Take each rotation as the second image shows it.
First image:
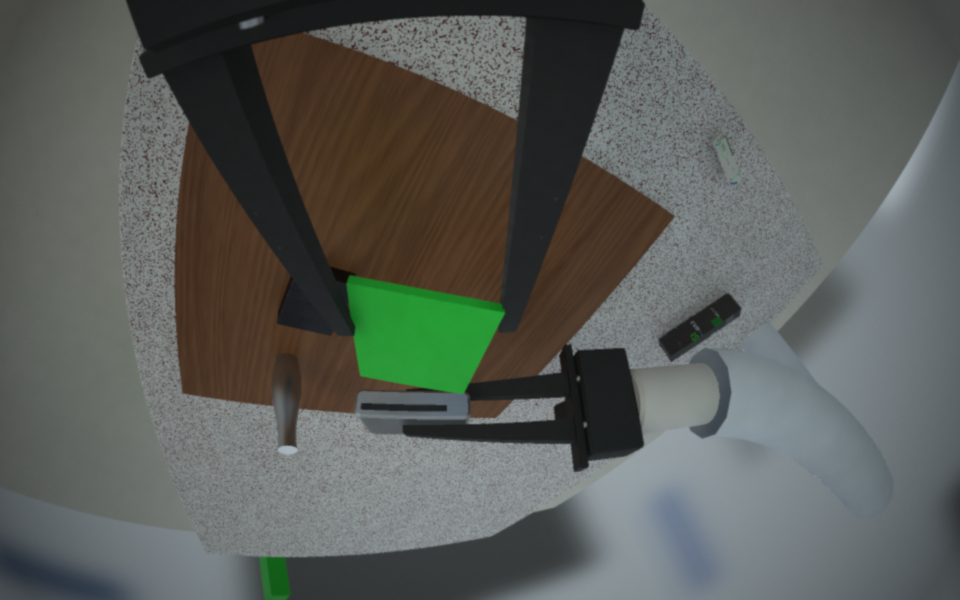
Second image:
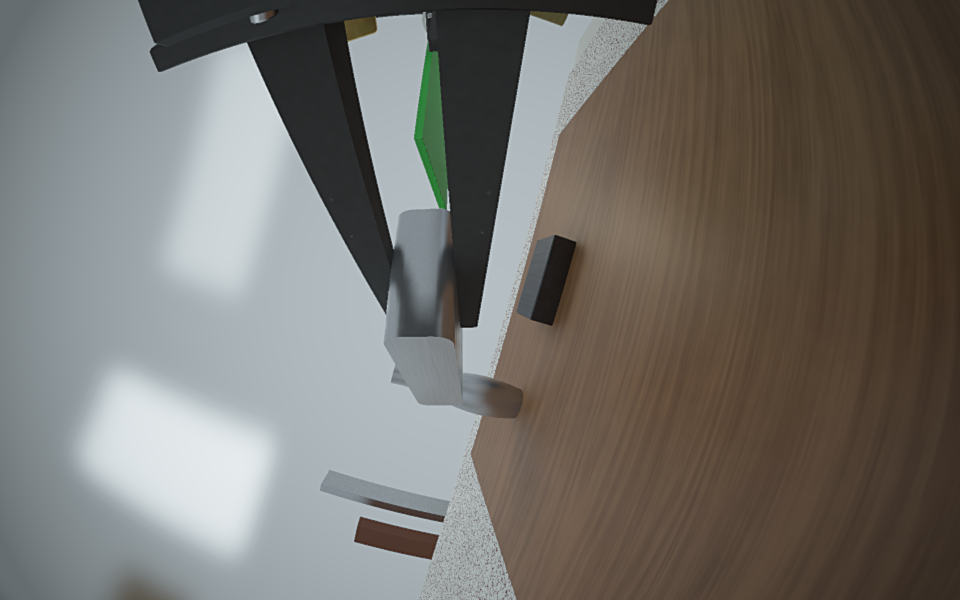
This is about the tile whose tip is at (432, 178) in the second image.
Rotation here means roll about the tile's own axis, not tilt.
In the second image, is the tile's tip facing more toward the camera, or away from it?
Toward

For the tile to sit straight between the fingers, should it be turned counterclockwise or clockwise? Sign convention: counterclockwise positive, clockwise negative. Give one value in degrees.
-7.2

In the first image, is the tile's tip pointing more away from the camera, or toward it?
Away
